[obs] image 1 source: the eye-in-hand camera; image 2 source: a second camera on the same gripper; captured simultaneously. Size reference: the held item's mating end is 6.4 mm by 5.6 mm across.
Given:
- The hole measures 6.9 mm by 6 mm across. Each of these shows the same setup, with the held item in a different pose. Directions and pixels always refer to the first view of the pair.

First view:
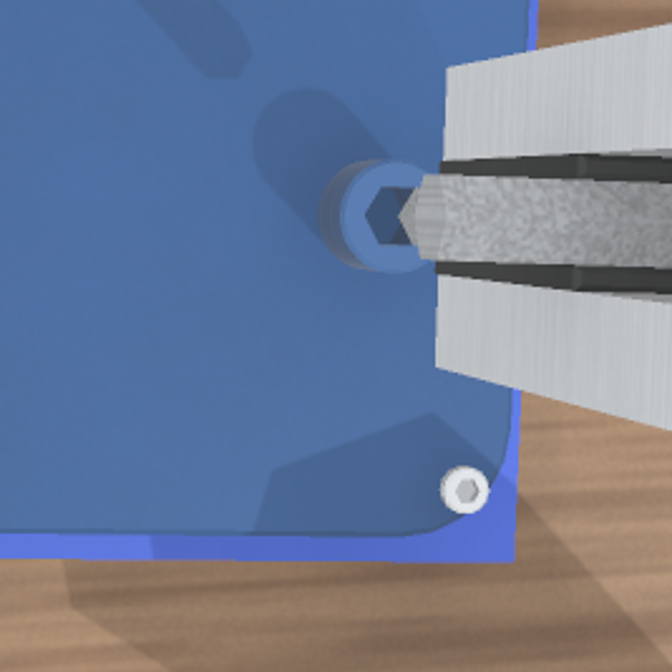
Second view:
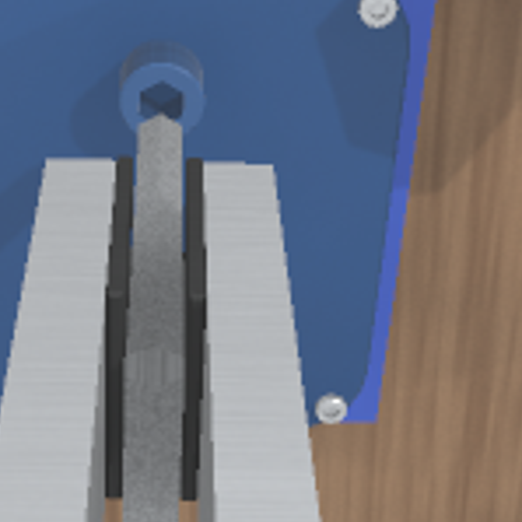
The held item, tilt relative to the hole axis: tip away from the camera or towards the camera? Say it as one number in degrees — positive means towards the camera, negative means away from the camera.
0
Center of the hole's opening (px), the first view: (396, 216)

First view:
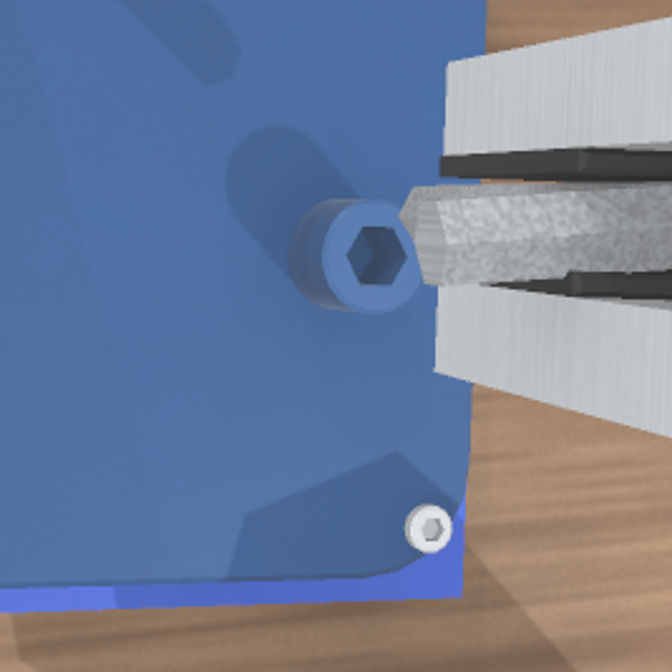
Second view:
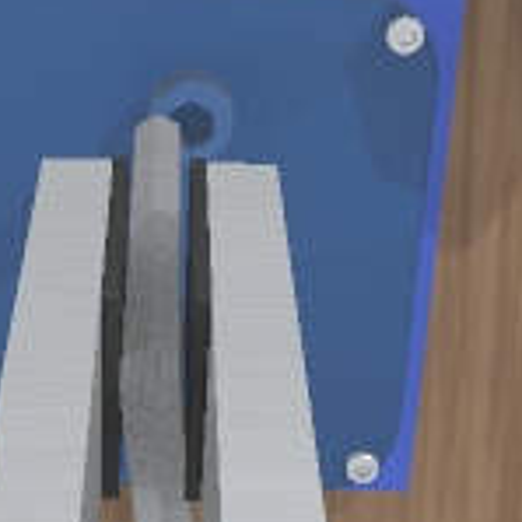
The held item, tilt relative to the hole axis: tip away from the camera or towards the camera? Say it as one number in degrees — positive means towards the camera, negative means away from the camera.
-9
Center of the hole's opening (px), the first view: (376, 256)

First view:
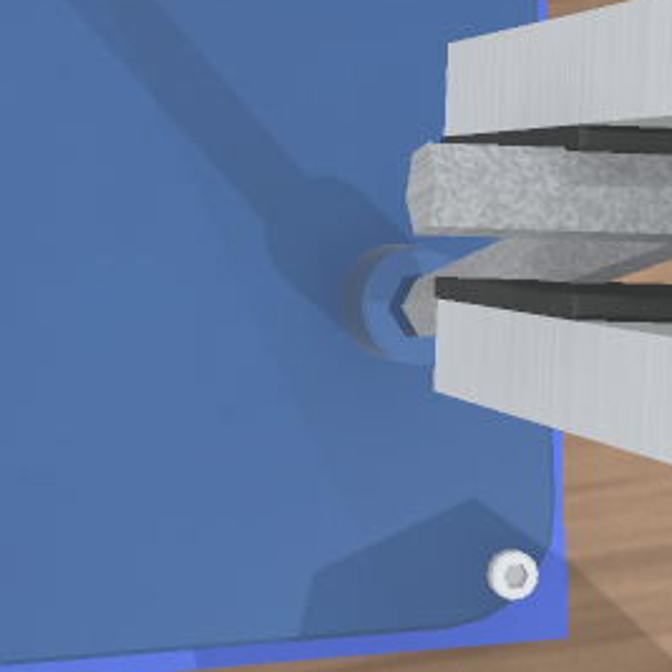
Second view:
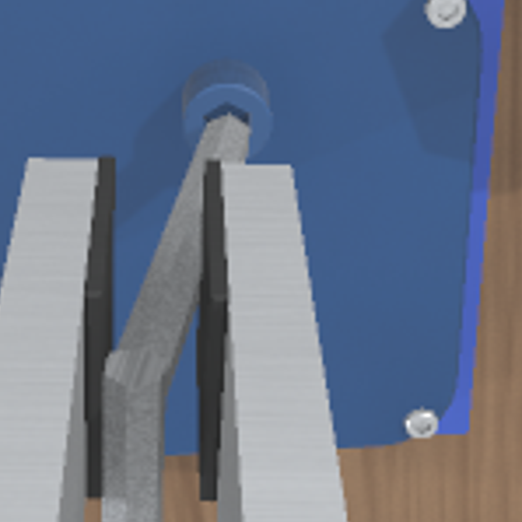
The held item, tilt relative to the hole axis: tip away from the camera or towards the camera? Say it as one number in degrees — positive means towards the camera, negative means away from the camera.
-3
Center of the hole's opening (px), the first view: (421, 305)

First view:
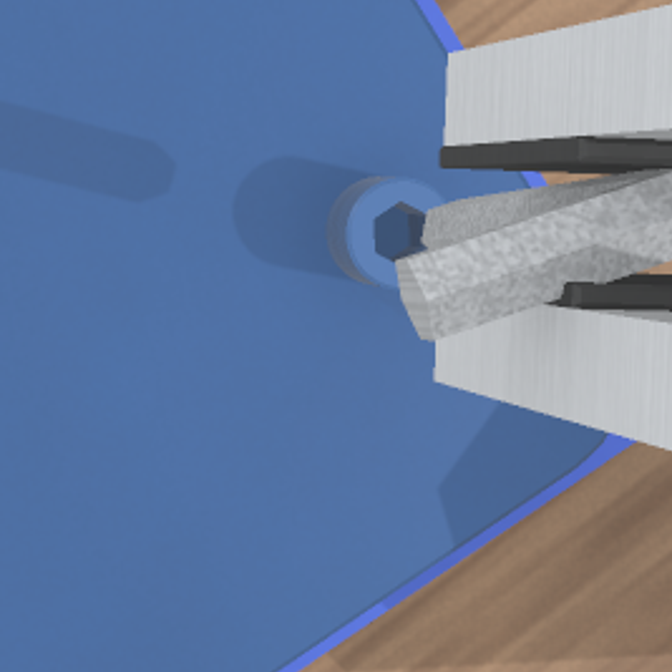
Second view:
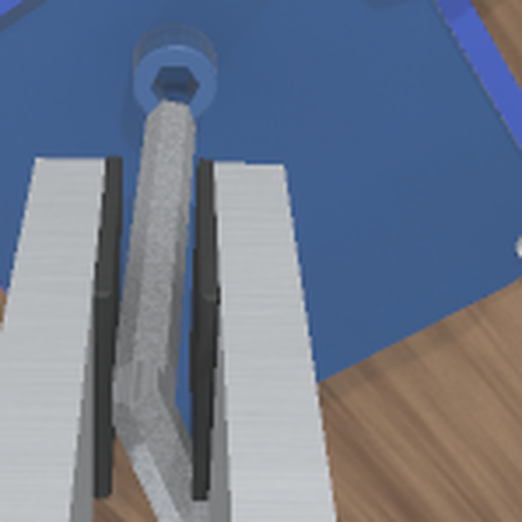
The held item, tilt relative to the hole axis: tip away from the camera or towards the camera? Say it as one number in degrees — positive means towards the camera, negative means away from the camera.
-3
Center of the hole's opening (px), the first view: (402, 234)

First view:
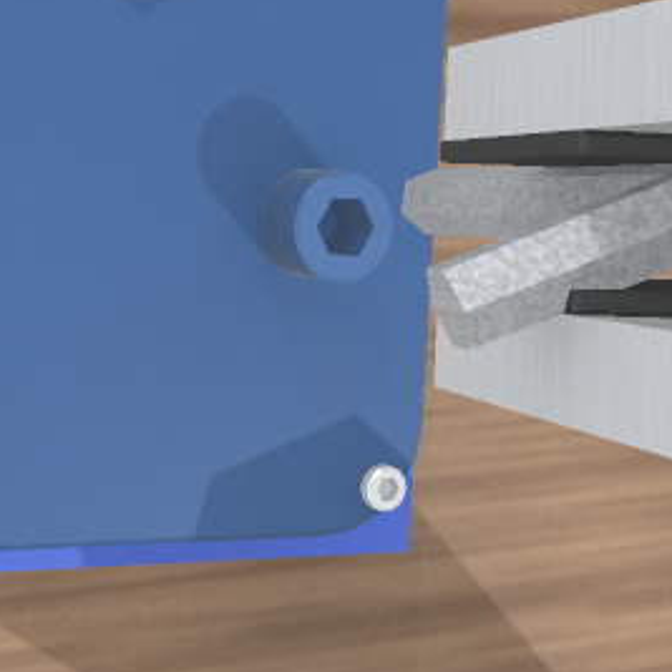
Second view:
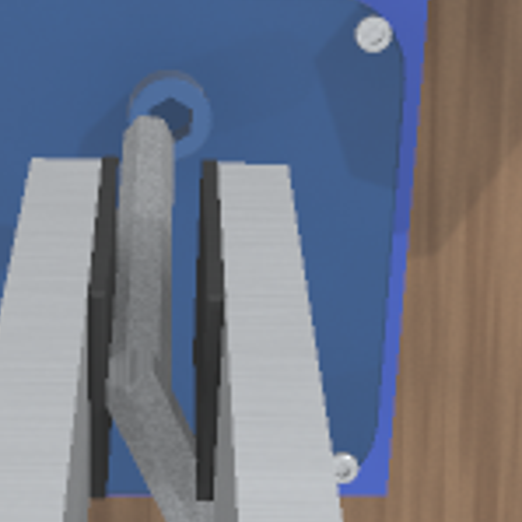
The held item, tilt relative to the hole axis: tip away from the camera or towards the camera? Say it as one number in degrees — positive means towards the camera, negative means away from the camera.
-14
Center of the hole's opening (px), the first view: (345, 227)
